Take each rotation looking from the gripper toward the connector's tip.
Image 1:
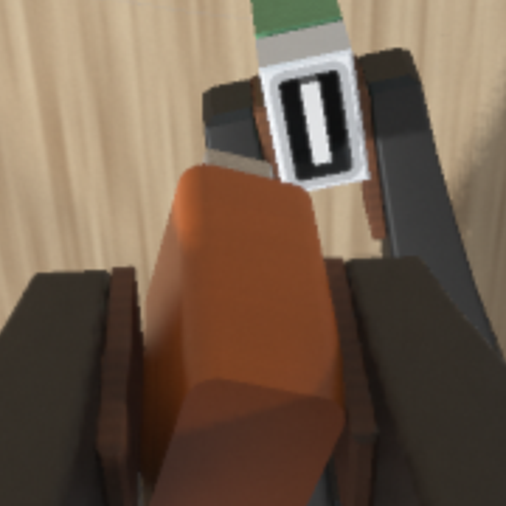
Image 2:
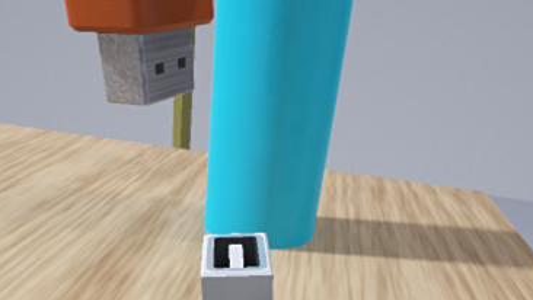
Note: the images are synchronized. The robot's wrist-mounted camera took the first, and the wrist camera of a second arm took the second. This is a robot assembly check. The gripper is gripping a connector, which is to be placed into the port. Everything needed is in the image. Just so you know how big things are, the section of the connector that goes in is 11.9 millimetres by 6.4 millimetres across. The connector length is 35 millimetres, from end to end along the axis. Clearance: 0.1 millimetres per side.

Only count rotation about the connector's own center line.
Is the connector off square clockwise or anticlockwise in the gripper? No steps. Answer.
clockwise
